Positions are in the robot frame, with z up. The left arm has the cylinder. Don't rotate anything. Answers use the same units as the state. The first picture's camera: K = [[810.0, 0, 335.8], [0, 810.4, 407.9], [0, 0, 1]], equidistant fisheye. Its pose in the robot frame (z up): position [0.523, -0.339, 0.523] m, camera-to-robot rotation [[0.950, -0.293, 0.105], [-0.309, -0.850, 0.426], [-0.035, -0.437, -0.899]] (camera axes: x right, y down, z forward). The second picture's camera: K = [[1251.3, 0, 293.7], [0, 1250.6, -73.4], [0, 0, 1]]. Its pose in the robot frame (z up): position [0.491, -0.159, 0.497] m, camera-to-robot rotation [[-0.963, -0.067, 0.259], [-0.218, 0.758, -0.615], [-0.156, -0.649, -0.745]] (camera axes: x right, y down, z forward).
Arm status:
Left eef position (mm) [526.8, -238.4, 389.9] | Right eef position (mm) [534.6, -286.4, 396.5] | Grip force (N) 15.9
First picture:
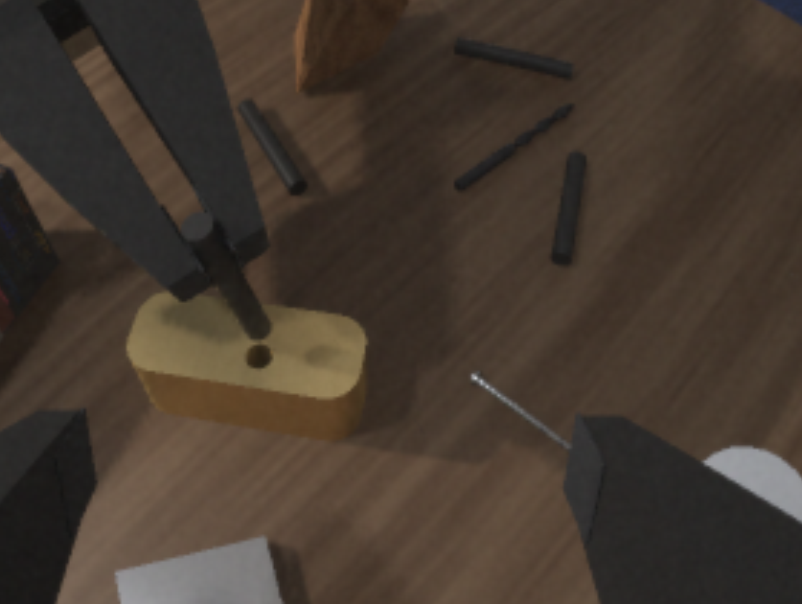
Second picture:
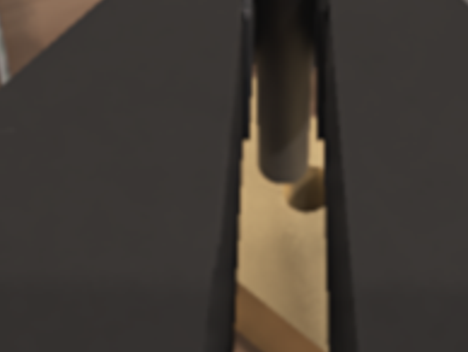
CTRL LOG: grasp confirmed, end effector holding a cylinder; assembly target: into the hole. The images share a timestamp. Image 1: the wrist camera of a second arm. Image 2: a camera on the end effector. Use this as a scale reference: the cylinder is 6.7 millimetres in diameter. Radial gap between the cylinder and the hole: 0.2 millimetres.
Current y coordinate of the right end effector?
-286.4
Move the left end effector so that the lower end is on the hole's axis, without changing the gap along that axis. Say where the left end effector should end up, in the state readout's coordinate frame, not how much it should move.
[525.3, -240.1, 389.9]
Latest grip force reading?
15.9 N
